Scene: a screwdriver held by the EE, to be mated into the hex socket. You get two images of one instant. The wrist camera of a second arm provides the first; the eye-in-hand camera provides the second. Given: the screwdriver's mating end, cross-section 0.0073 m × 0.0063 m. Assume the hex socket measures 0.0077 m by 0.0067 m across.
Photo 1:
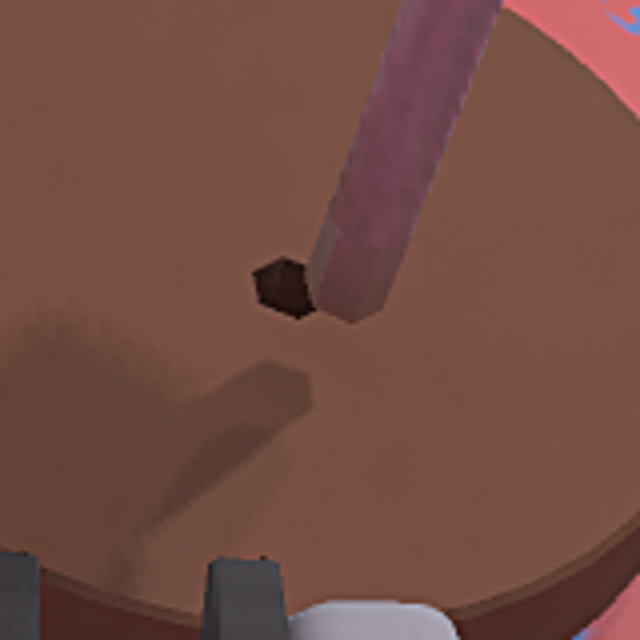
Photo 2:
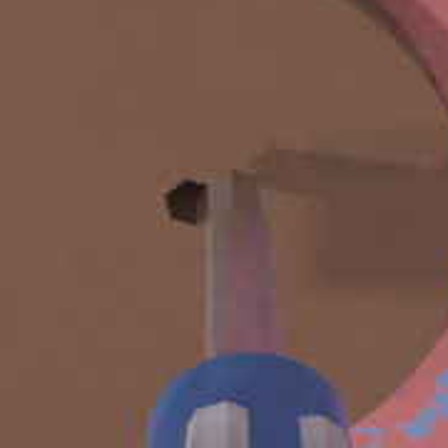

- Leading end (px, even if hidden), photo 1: [342, 295]
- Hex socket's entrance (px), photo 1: [291, 287]
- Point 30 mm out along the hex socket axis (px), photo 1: [346, 41]
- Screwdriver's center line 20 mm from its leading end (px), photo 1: [404, 130]
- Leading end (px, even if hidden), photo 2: [236, 192]
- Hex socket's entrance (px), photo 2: [191, 202]
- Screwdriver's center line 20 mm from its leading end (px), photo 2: [240, 278]
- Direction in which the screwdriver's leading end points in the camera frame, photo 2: [-0.02, -0.43, 0.90]
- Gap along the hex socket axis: 8.5 mm
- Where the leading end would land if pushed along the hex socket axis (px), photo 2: [232, 158]
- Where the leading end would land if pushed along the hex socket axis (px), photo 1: [326, 360]
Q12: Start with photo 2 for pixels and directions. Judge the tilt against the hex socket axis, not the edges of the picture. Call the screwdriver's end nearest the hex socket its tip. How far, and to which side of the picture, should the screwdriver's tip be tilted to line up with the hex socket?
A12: 2° to the left
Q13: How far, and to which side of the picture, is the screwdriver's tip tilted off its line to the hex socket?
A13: 2° to the right
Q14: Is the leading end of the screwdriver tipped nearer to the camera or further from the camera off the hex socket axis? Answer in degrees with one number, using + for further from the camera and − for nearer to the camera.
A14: 4
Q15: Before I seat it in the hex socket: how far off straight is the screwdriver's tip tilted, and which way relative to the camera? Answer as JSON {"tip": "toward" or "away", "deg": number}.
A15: {"tip": "away", "deg": 4}
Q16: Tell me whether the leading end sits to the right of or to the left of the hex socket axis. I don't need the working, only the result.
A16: Right
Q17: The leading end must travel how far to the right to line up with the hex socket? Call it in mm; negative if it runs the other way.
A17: -5.9
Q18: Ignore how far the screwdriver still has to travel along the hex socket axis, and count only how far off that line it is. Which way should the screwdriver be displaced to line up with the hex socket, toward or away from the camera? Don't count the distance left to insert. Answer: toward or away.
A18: away
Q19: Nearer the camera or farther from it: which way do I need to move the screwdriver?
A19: Farther from it.
